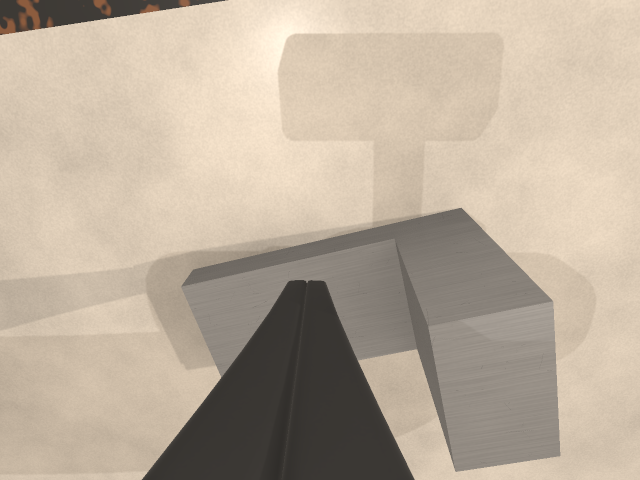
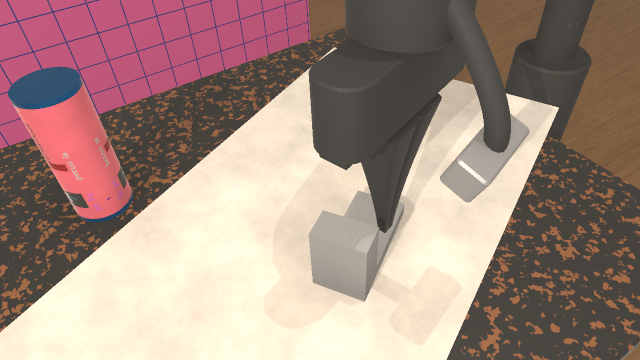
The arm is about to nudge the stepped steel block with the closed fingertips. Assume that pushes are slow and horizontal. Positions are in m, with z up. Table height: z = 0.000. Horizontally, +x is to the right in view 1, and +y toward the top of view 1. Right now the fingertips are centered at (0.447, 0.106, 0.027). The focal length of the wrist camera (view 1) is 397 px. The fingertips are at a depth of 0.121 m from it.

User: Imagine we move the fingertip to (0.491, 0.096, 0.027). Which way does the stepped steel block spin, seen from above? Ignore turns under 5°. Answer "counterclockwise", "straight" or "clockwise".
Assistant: clockwise
